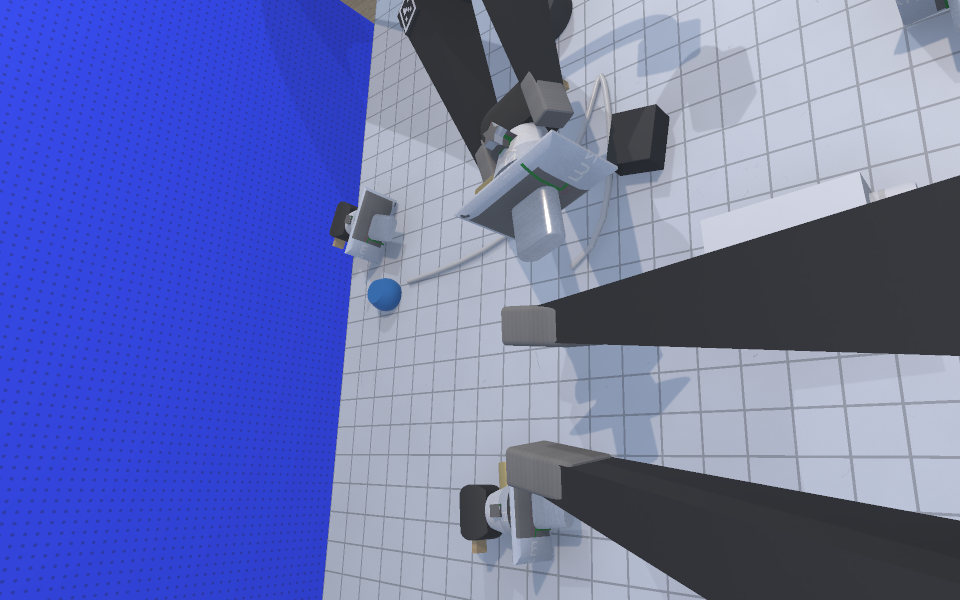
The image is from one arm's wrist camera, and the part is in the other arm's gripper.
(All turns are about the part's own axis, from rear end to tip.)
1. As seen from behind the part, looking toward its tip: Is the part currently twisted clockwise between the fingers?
no
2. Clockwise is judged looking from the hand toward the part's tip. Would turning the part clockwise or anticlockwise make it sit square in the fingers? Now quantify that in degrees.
clockwise, 14°
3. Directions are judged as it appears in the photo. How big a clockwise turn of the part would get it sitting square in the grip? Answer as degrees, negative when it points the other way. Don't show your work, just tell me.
-14
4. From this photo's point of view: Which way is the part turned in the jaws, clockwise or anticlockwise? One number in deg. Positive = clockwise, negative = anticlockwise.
14
